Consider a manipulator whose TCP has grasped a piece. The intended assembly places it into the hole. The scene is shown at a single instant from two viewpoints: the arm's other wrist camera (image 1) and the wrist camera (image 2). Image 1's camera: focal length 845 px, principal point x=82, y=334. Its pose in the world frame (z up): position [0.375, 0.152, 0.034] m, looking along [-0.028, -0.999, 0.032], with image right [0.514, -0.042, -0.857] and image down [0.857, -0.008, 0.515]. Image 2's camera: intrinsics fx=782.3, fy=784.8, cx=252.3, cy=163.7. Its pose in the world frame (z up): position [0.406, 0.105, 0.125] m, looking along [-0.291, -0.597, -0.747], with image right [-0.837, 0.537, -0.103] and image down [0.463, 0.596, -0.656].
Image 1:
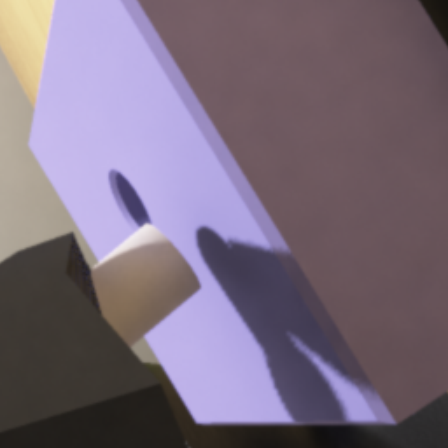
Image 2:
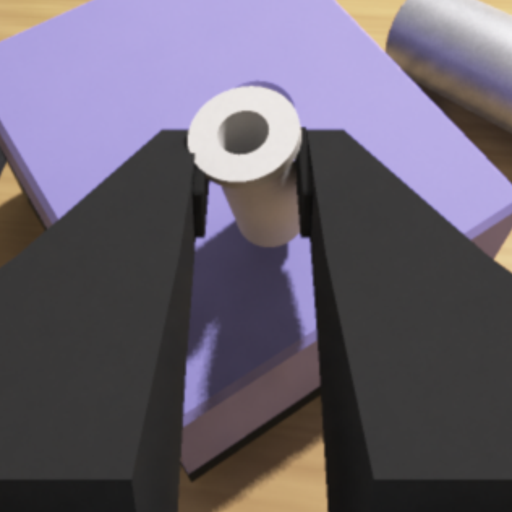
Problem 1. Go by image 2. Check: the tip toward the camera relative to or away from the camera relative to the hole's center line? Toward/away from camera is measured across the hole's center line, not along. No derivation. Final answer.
Toward

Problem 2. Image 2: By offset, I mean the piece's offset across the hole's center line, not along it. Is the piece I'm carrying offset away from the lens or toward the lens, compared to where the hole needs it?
It's offset toward the lens.

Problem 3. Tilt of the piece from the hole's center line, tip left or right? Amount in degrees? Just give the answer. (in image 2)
Right, 11°

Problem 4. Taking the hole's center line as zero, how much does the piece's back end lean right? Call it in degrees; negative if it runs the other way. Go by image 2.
-11
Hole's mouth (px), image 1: x=130, y=206
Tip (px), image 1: x=172, y=257
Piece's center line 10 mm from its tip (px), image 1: x=117, y=302
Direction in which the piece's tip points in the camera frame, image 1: [0.77, -0.64, 0.06]
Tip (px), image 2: x=271, y=214
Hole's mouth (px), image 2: x=258, y=109
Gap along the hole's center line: 5.2 mm
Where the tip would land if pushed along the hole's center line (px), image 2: x=271, y=229
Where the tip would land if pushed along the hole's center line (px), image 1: x=203, y=238
